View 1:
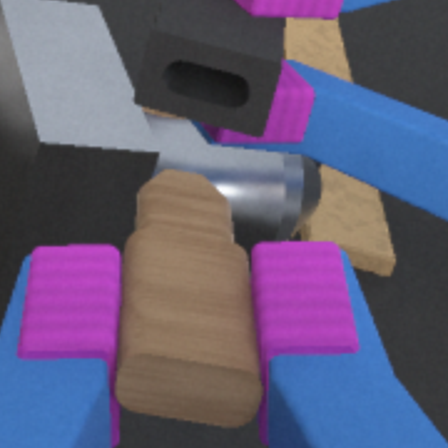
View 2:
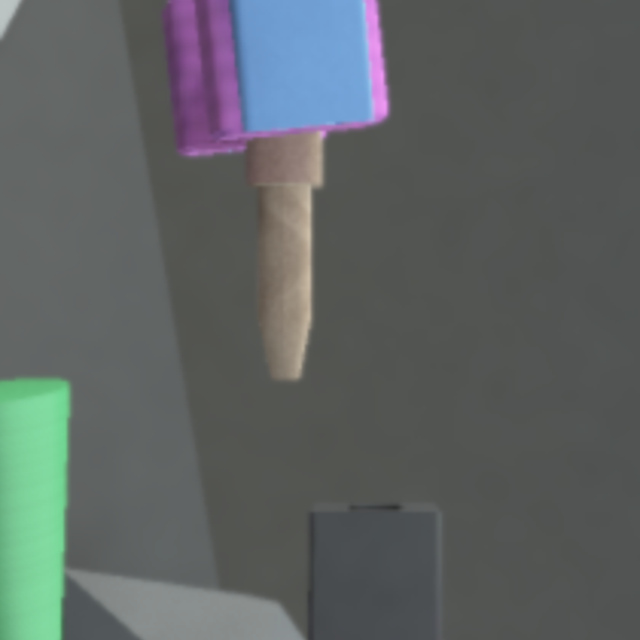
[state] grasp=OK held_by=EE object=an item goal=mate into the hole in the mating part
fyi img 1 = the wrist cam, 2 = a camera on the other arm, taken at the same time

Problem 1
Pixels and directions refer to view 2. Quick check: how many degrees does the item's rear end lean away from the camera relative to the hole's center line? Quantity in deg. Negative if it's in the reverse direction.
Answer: -7.6
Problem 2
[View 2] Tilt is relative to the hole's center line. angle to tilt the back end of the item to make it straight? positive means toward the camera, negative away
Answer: -7.6°
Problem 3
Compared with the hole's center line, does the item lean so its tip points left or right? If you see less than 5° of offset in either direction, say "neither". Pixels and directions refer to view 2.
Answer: neither
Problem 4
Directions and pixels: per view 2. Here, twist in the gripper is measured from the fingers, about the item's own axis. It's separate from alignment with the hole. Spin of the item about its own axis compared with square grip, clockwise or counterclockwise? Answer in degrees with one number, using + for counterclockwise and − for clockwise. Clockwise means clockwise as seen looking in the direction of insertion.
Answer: -12.4
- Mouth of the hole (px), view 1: [206, 84]
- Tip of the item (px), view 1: [183, 180]
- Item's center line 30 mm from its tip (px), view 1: [187, 340]
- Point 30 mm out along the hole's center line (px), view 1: [179, 201]
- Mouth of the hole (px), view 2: [374, 507]
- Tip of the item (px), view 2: [285, 376]
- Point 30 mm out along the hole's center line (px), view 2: [374, 166]
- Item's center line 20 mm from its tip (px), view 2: [284, 148]
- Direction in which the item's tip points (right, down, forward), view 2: [0.01, 1.00, -0.01]
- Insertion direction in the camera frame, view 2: [0.00, 0.99, -0.15]
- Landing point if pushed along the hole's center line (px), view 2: [284, 507]
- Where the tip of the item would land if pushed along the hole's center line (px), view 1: [193, 138]
